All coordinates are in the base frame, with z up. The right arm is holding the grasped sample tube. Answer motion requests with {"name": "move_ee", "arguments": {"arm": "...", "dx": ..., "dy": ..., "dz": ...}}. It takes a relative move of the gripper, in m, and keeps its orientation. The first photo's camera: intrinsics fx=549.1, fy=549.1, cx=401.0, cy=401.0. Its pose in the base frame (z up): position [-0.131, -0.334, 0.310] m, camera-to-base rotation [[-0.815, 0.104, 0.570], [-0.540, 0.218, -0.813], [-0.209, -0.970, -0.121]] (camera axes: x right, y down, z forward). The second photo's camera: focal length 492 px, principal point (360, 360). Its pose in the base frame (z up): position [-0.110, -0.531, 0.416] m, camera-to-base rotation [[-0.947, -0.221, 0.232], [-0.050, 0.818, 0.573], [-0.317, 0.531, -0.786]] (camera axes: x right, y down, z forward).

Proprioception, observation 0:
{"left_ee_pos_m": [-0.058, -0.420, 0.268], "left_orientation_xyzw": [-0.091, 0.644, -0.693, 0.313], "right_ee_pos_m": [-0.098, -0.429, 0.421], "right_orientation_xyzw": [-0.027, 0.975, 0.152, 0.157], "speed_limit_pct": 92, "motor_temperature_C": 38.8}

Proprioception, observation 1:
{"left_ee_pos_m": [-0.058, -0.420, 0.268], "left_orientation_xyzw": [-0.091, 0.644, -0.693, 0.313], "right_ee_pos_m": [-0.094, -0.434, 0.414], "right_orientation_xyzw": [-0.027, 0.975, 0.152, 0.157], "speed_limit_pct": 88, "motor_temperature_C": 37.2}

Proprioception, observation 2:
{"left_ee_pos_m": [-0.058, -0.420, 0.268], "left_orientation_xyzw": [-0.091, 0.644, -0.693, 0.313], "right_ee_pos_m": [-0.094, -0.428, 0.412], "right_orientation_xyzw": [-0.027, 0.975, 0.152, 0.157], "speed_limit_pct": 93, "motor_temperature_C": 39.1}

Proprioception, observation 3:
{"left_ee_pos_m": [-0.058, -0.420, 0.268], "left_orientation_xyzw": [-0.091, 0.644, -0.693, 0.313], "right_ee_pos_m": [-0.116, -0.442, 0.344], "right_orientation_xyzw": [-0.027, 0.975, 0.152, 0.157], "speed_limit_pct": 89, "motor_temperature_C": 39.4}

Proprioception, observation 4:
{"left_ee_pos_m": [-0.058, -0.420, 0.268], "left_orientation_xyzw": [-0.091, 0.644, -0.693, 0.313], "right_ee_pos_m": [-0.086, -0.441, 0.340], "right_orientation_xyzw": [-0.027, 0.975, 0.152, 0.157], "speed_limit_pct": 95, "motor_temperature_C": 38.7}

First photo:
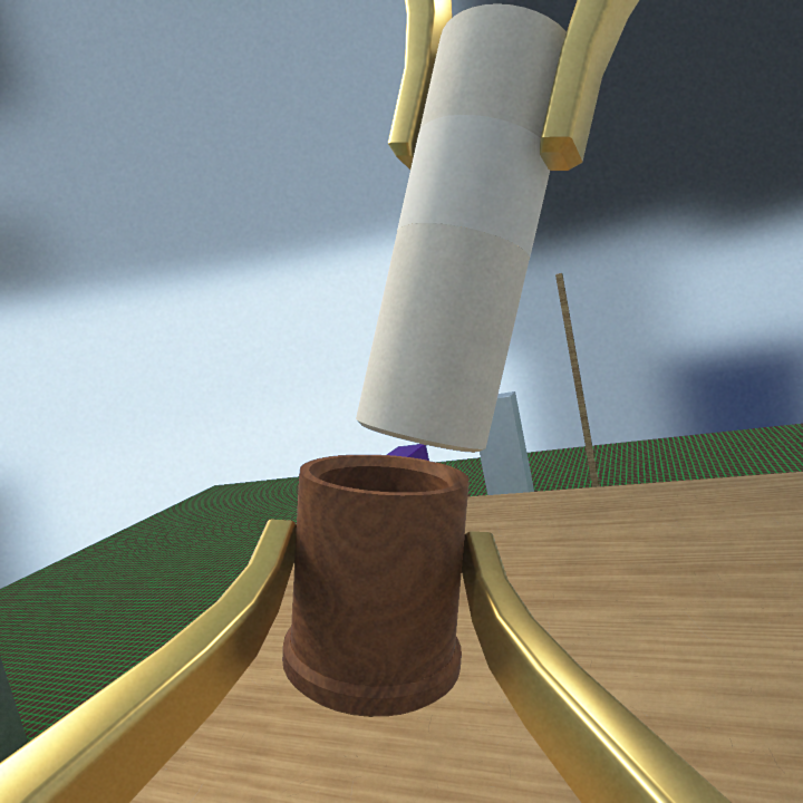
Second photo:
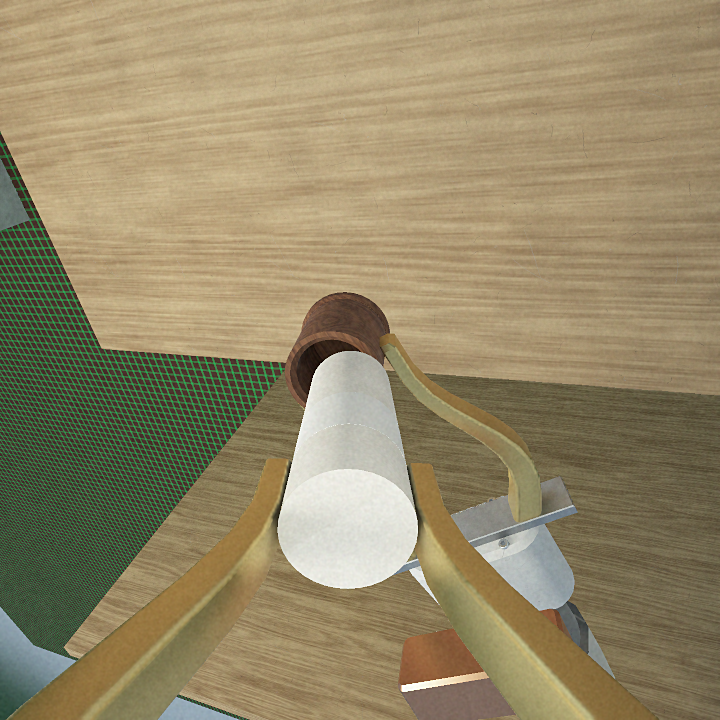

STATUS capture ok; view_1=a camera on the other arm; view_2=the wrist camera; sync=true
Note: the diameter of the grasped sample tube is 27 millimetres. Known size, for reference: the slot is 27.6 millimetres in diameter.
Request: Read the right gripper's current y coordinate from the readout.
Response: -0.441
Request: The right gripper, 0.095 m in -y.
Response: {"name": "move_ee", "arguments": {"arm": "right", "dx": 0.000, "dy": -0.095, "dz": 0.000}}
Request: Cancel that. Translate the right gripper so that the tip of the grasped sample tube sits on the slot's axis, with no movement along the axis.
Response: {"name": "move_ee", "arguments": {"arm": "right", "dx": 0.007, "dy": 0.001, "dz": 0.002}}
